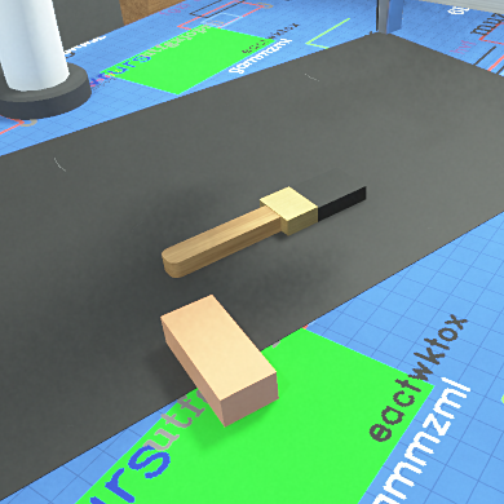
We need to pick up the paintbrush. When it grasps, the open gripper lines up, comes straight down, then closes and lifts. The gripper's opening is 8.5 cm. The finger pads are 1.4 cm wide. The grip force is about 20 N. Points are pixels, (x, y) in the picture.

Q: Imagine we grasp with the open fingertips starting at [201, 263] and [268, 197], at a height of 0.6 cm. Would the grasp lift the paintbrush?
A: No.
